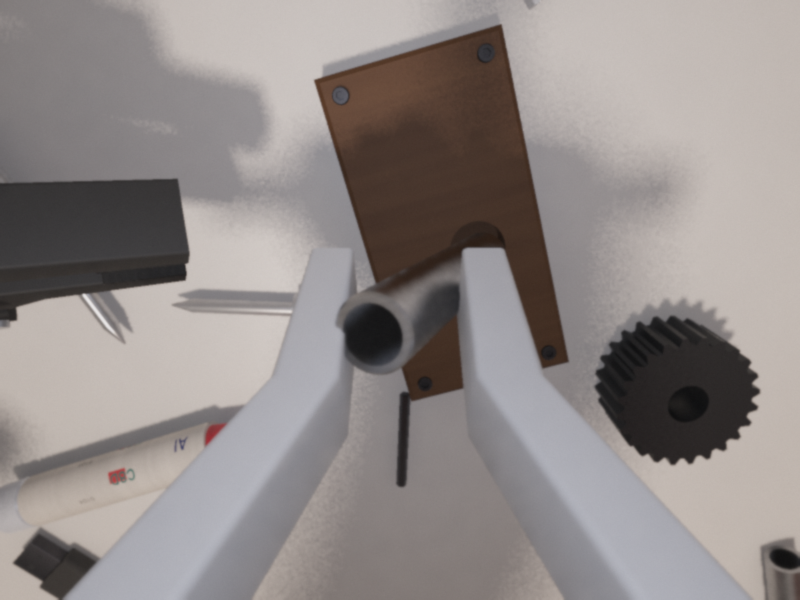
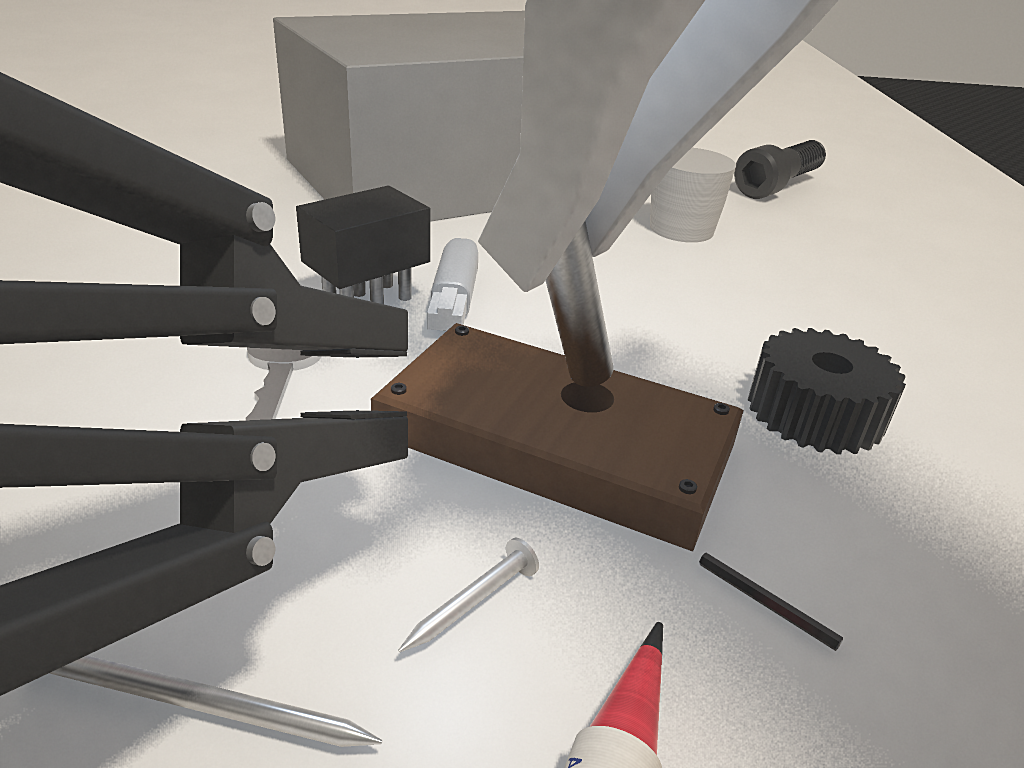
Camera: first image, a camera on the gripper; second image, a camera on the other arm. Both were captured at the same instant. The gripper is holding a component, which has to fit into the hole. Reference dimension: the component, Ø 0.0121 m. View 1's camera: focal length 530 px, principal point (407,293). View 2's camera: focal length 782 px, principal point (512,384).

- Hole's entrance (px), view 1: (477,248)
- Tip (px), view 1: (482,256)
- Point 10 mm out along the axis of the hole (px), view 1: (483,257)
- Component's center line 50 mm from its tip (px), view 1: (413,305)
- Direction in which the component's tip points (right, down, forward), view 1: [0.36, -0.23, 0.91]
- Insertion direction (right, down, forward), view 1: [-0.01, -0.30, 0.95]
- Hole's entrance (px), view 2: (587,396)
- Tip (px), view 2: (591,369)
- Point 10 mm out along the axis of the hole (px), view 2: (591,366)
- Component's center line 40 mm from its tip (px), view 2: (566,257)
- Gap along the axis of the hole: 8.9 mm
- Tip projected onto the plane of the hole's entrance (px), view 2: (587,396)
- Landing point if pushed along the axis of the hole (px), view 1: (477,248)
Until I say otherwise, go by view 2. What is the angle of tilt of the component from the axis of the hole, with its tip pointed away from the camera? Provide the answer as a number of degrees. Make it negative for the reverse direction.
17
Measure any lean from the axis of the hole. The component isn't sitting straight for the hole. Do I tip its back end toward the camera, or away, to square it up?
Away
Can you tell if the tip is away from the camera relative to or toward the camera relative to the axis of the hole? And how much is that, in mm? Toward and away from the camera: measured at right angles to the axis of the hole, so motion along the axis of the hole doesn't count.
0.0 mm
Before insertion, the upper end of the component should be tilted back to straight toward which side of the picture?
Right
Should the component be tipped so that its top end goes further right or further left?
right
